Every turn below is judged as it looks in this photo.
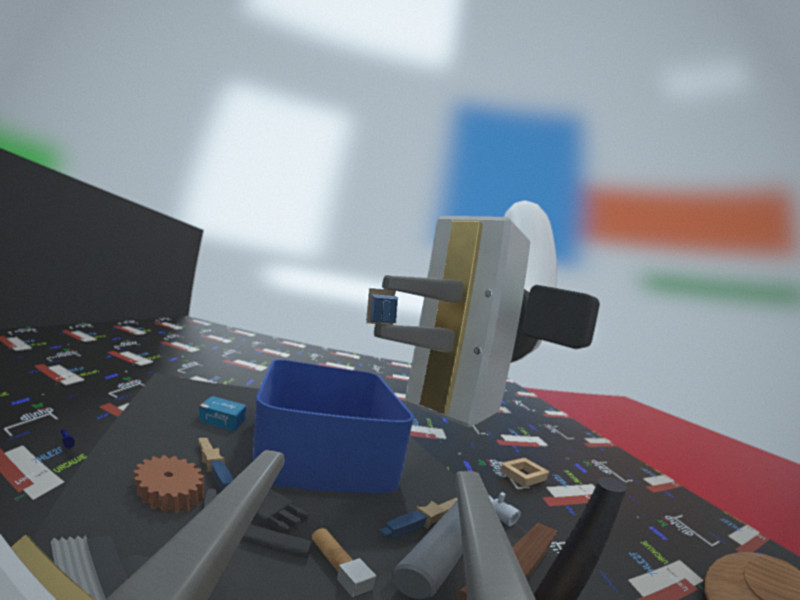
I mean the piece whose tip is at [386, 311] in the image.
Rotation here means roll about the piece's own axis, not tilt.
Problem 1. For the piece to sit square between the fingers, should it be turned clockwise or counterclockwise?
Clockwise

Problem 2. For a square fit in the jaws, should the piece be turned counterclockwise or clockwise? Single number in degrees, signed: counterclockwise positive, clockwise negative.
-5
